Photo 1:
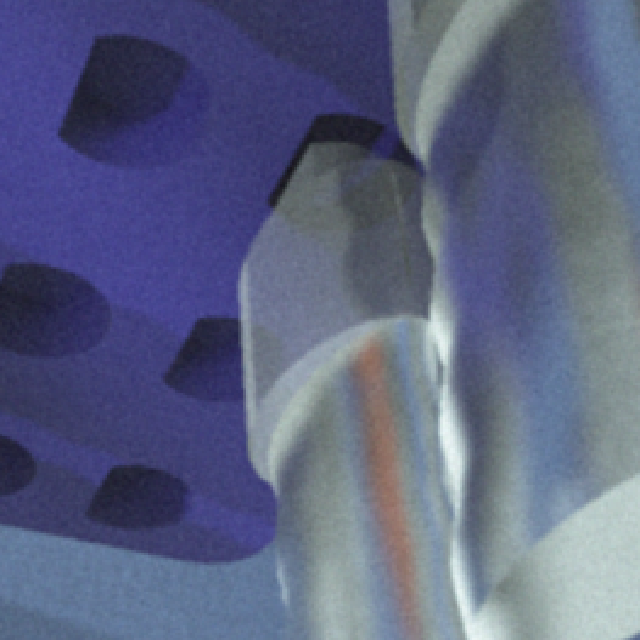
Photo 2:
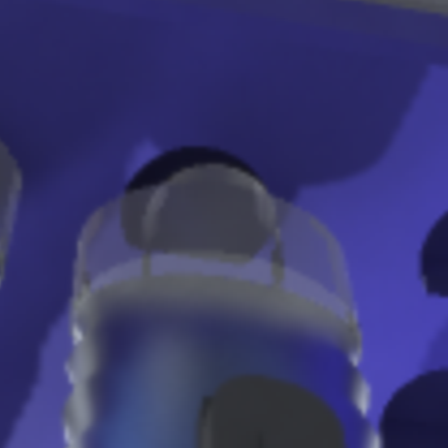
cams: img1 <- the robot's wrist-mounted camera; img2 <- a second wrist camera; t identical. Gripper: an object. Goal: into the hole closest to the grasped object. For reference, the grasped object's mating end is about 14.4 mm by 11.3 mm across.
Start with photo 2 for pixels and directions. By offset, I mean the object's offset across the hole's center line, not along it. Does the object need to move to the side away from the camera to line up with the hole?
No
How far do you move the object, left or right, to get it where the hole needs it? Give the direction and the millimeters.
1.6 mm left
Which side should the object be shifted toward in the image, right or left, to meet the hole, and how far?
Left, 1.6 mm
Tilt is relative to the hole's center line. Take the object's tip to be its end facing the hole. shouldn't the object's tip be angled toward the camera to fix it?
yes
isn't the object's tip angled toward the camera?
no
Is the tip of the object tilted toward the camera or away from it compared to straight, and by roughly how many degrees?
Away from the camera, 5°
